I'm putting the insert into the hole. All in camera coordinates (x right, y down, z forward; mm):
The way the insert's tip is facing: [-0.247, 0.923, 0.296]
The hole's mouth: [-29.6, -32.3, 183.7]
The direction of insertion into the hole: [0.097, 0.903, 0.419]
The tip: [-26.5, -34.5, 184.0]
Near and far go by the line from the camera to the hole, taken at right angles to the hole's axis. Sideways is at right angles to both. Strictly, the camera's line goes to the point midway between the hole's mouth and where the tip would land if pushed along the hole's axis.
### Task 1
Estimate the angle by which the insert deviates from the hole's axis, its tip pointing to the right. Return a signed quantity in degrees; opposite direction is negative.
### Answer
-21
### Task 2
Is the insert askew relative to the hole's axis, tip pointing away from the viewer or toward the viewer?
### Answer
toward
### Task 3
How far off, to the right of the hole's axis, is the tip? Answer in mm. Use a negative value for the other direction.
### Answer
3
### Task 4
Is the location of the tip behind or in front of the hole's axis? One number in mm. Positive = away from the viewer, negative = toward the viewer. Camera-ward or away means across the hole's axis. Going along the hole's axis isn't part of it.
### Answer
1
